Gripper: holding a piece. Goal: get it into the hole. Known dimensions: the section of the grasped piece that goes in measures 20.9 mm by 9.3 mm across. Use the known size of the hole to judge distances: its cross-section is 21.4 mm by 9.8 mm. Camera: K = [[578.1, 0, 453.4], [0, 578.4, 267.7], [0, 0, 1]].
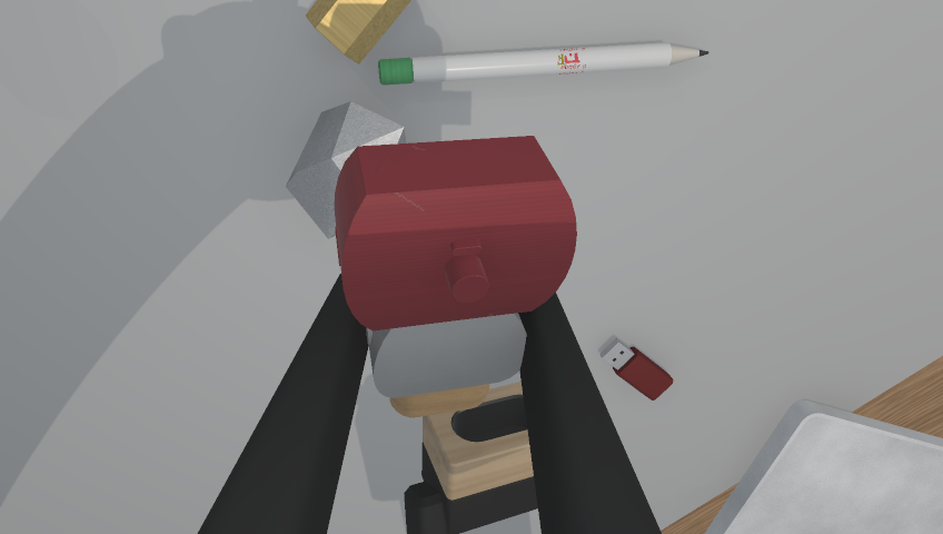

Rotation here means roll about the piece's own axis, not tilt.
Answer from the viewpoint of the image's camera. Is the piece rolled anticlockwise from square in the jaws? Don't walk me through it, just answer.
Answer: yes
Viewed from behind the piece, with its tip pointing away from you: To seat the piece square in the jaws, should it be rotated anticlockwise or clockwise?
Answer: clockwise
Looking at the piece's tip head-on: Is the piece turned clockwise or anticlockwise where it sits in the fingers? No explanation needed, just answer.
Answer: clockwise
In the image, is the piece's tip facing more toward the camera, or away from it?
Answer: away
